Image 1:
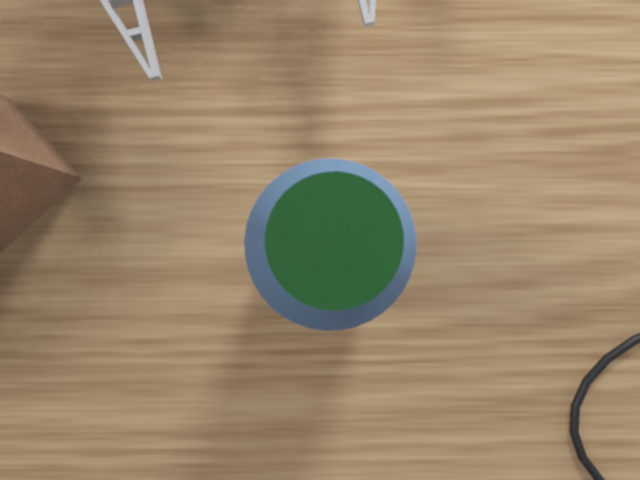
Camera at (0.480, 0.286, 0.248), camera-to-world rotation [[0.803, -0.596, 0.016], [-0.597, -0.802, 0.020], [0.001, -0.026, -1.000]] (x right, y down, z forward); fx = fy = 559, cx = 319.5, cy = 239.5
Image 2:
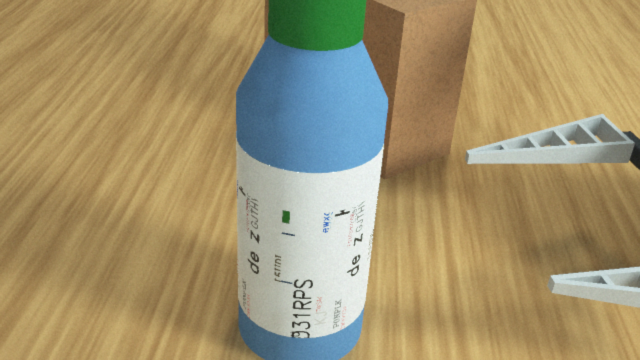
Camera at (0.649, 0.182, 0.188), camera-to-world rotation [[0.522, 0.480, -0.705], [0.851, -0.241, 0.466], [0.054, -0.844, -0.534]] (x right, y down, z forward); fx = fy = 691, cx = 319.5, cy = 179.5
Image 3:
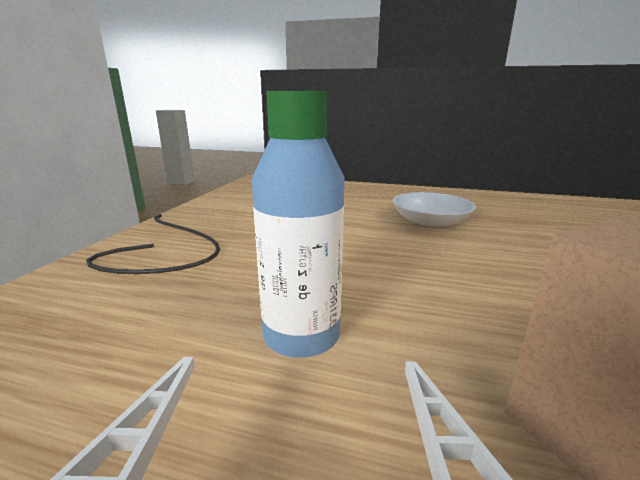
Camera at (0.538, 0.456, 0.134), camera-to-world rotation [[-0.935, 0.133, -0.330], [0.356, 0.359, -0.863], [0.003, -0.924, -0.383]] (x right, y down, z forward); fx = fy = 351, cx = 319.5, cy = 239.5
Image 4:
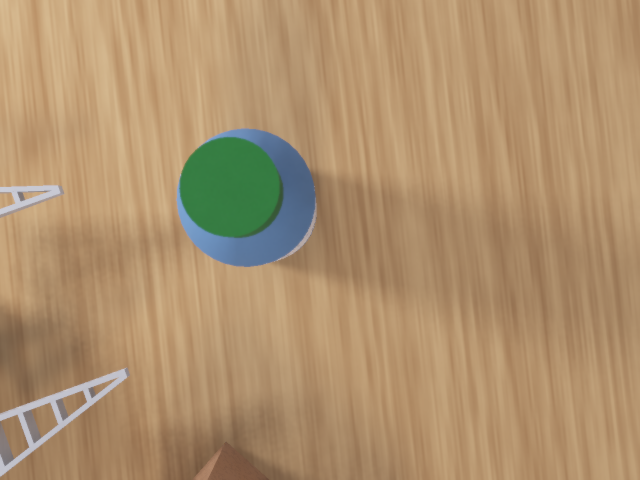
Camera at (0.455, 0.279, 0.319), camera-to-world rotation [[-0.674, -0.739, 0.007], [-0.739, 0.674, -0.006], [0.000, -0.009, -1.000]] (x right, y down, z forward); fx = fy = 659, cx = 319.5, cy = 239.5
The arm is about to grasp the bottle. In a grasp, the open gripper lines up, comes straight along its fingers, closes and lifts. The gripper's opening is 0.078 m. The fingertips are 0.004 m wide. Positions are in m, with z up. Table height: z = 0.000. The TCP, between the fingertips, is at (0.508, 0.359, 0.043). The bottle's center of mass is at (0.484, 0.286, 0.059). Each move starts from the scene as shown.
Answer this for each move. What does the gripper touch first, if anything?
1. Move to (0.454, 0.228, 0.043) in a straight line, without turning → The bottle
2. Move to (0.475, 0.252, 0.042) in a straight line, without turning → Nothing
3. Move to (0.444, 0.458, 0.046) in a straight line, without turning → Nothing
